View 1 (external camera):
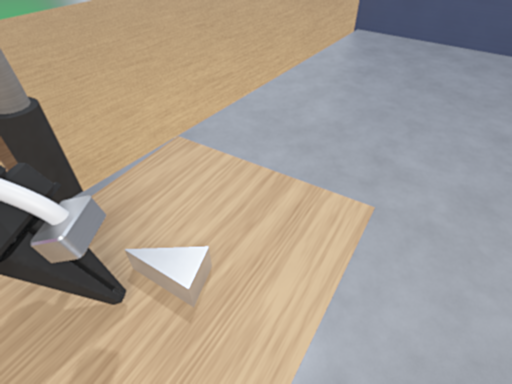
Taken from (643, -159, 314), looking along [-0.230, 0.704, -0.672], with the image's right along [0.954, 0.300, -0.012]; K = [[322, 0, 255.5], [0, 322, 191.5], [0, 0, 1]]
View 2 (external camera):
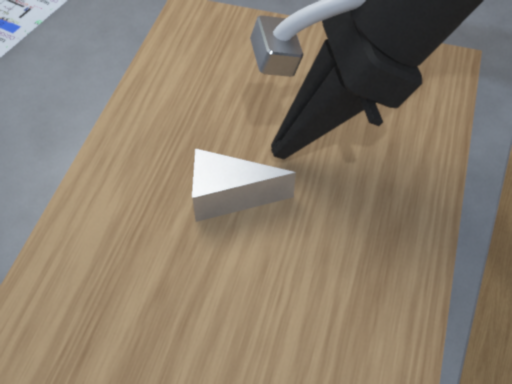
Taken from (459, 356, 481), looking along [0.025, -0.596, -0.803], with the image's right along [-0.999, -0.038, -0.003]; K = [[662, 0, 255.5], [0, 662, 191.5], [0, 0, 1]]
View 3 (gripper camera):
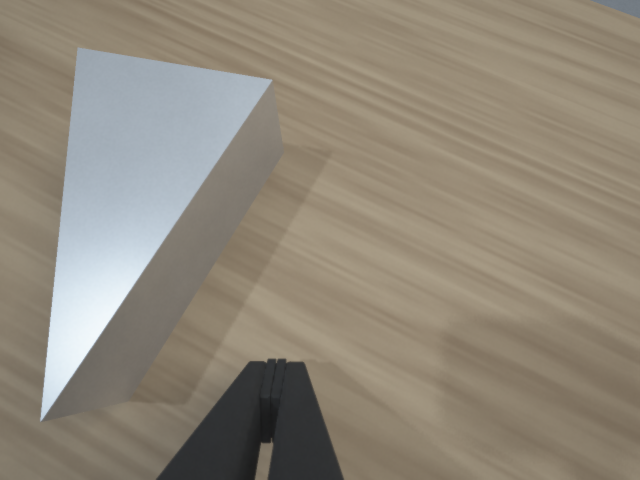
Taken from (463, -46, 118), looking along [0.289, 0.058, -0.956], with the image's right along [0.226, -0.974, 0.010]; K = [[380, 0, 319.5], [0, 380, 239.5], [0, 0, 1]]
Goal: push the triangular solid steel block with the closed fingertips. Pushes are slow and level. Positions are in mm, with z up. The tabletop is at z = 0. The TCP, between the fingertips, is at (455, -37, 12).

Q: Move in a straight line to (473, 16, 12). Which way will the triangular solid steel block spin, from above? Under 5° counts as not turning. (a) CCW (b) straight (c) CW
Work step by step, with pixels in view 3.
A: The push goes from (277, 379) to (111, 269).
In view 3, it goes mostly left.
The center of mass is at (166, 192). Projected to the push's height, it's at (173, 200).
The push's line passes below the center of mass.
Pushing left, below the center of mass, turns it clockwise.
Answer: c

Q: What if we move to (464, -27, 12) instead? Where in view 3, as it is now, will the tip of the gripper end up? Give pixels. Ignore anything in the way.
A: (247, 334)
